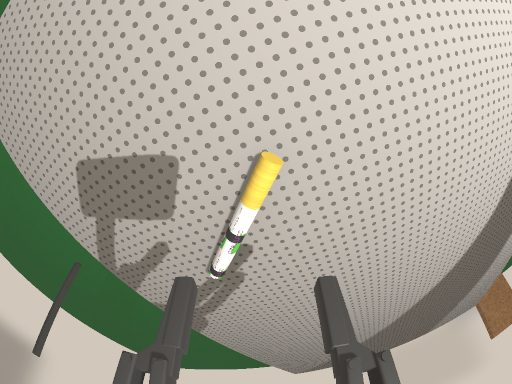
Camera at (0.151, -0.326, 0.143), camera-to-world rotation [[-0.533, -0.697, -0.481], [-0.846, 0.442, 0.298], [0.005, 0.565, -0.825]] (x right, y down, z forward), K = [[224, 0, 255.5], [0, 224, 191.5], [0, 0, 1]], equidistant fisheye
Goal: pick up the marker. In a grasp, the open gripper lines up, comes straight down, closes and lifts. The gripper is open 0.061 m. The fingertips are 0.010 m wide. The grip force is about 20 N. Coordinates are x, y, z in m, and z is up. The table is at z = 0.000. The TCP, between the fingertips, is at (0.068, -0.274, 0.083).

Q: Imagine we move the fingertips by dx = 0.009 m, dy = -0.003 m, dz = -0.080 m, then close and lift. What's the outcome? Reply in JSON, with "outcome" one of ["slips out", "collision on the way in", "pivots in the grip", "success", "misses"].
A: {"outcome": "success"}

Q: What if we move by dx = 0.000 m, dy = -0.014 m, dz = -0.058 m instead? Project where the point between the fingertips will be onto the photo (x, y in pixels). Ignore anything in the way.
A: (273, 203)

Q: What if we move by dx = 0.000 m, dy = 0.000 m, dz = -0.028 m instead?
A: (255, 244)

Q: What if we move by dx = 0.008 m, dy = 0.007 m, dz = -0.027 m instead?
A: (237, 242)

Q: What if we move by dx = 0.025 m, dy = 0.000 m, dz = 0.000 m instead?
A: (224, 259)

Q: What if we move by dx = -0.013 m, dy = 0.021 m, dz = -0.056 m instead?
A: (241, 237)

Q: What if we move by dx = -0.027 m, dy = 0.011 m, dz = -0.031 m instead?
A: (263, 268)

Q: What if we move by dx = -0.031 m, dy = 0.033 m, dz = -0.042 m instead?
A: (240, 268)

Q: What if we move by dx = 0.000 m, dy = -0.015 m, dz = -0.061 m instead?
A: (274, 200)
